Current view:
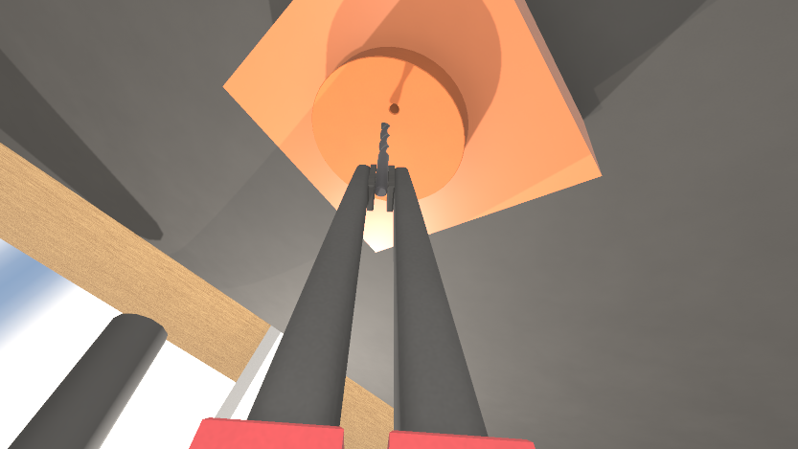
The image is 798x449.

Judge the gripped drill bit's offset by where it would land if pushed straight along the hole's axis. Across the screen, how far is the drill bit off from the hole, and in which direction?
2.8 mm to the left
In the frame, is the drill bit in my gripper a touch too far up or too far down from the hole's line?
down
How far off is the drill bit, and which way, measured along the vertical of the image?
6.5 mm toward the bottom
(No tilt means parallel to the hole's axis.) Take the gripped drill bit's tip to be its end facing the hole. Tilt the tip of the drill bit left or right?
Right
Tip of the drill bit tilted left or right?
Left
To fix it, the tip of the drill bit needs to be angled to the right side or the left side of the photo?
It needs to be angled to the right side.
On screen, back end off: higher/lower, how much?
Higher, 4.5°
